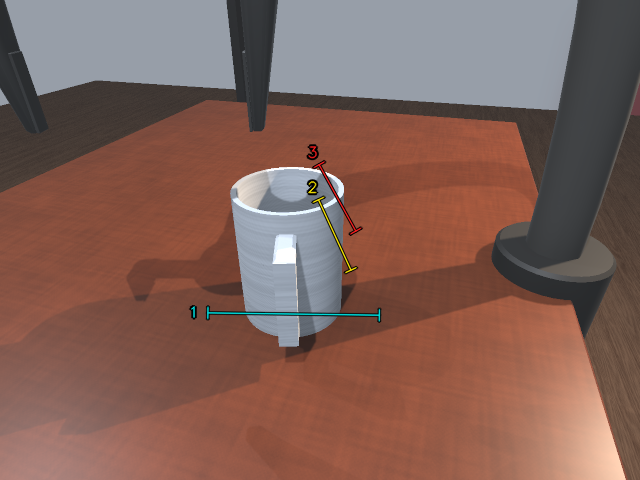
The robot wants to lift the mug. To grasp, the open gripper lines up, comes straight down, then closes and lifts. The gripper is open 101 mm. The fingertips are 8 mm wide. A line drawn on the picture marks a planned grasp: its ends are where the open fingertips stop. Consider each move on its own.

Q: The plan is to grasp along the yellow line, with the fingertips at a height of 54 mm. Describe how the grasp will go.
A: It slips out as the fingers close.

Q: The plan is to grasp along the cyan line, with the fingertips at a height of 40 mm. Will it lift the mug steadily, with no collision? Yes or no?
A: Yes
